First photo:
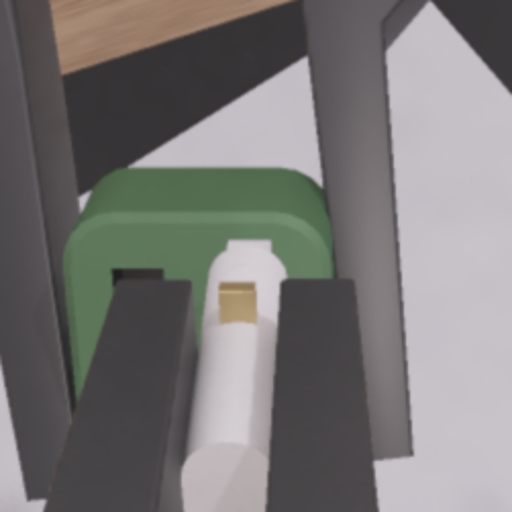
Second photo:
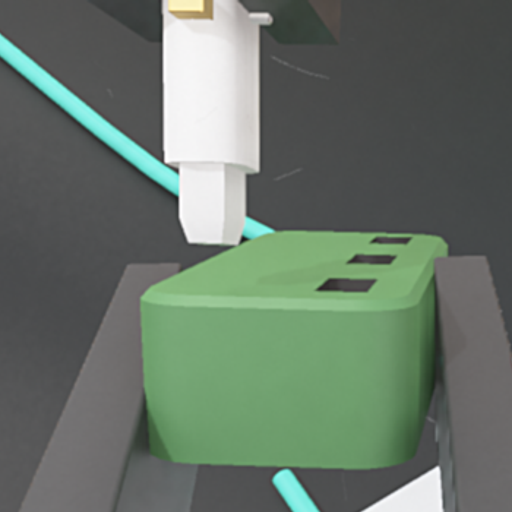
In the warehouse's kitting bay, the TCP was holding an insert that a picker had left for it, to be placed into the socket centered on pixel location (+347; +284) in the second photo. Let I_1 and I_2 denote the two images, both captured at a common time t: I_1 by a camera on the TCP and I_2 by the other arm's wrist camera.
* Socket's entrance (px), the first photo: (141, 315)
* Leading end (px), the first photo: (252, 270)
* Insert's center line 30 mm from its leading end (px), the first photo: (236, 443)
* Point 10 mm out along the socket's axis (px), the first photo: (128, 354)
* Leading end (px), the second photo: (214, 243)
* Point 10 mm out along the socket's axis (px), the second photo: (346, 183)
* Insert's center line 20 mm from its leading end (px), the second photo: (212, 24)
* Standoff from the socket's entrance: 0.0045 m
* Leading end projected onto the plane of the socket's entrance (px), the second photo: (215, 290)
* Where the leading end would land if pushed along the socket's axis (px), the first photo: (255, 255)
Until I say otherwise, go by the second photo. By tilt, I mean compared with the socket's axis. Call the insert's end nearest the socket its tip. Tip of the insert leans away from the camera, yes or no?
No
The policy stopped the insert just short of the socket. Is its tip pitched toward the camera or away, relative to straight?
Its tip is pitched toward the camera.
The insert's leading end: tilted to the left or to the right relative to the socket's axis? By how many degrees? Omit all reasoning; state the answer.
Left, 1 degree
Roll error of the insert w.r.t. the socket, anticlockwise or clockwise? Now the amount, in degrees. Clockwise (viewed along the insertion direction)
0 degrees
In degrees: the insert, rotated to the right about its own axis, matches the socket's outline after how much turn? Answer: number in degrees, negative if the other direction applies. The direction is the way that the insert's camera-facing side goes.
0
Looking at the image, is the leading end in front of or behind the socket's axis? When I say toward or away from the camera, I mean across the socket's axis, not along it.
In front
